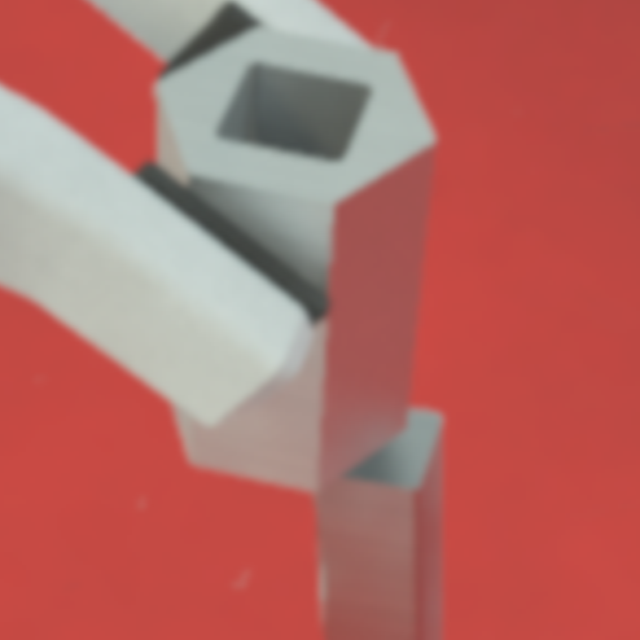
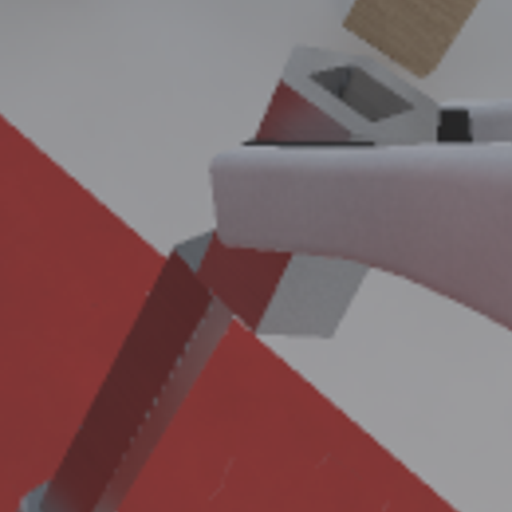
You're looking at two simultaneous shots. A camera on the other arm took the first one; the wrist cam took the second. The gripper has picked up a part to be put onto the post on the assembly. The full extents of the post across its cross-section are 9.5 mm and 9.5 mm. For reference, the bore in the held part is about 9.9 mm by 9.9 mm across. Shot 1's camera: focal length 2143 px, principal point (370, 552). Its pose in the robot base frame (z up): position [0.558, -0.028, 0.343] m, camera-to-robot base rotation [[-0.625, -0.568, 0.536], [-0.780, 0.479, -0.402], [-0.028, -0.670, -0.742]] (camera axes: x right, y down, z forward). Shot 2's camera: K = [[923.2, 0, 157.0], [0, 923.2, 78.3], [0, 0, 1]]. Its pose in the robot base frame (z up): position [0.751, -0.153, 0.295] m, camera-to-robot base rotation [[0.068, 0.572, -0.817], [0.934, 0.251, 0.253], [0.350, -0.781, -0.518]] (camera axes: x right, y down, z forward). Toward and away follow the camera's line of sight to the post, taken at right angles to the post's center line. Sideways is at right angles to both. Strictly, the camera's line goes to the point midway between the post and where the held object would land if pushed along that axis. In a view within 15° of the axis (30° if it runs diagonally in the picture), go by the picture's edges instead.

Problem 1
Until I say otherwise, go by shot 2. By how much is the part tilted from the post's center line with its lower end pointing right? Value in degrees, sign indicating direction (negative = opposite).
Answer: +5
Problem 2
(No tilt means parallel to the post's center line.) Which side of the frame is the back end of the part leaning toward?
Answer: Left
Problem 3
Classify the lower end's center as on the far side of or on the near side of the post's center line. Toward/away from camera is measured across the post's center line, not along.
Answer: Near side
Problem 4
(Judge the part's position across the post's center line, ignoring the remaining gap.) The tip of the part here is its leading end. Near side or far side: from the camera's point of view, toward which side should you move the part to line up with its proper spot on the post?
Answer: Far side
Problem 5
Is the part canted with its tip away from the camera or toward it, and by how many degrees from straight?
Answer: Tip toward the camera, 2°
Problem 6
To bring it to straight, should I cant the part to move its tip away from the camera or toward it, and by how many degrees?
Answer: Tip away from the camera, 2°
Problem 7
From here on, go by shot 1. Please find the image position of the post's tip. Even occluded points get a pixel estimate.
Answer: (377, 442)
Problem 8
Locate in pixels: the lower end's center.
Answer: (284, 403)
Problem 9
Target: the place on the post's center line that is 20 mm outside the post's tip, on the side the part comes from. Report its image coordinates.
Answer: (371, 263)
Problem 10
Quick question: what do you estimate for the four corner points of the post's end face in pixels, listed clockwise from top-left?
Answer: (338, 396), (443, 413), (418, 490), (309, 472)
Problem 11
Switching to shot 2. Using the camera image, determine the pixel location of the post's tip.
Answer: (216, 260)
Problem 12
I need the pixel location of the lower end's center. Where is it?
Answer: (269, 283)
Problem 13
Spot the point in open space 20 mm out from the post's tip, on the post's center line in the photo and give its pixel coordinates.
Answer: (277, 153)
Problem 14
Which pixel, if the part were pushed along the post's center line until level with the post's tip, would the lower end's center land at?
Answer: (258, 301)
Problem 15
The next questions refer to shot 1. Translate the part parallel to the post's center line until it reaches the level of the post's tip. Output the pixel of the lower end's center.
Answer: (286, 433)
